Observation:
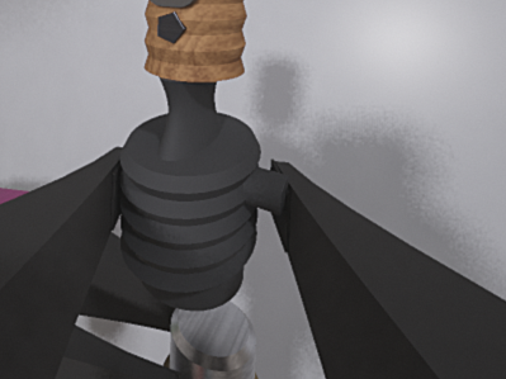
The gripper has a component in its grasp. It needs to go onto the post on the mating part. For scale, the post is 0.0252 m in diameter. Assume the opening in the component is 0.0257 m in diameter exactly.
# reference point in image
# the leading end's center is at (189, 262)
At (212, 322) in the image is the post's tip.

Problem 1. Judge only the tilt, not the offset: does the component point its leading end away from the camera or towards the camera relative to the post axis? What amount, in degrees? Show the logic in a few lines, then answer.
If it were straight, the component would be seen about 54° from end-on
It's seen about 49° from end-on
Its tail end leans 54 - 49 = 5° towards the camera, so its leading end points away from the camera
Final answer: away, 5 deg
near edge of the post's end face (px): (213, 355)
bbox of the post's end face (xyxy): [177, 293, 249, 356]
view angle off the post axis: 48 deg
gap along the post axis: 17.9 mm
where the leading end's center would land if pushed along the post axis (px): (187, 320)
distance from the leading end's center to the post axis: 7.7 mm
